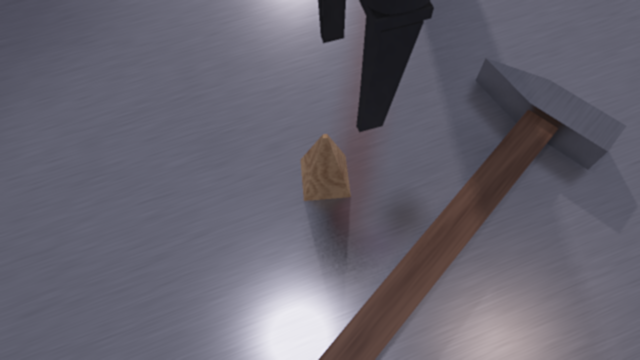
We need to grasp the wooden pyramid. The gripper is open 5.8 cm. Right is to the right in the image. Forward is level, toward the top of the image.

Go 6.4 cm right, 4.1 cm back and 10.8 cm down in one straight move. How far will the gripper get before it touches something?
About 10.9 cm
